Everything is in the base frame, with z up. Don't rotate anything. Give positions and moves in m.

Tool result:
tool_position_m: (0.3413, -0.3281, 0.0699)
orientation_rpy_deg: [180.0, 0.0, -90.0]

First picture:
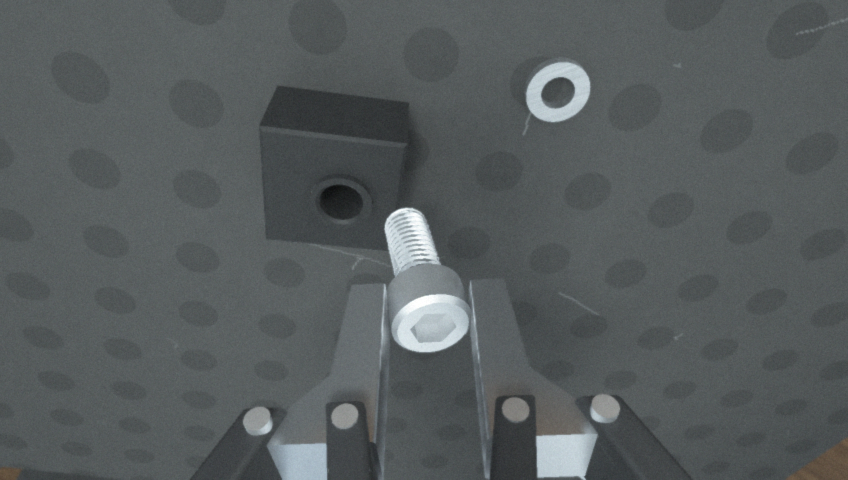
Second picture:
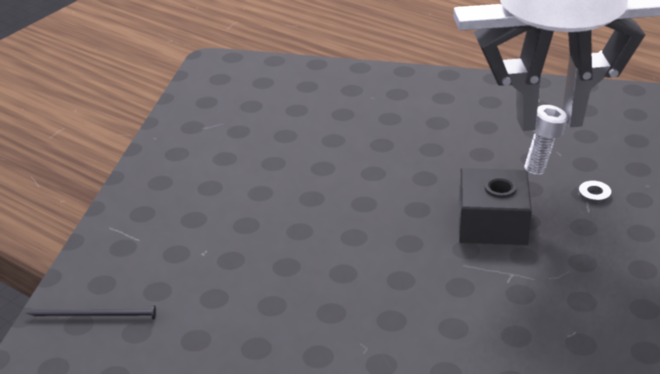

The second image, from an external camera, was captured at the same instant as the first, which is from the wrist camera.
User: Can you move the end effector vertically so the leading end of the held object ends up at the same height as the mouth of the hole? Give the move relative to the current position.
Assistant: (0.0000, 0.0000, -0.0099)

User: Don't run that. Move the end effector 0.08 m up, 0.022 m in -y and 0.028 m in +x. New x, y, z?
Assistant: (0.3693, -0.3501, 0.1499)
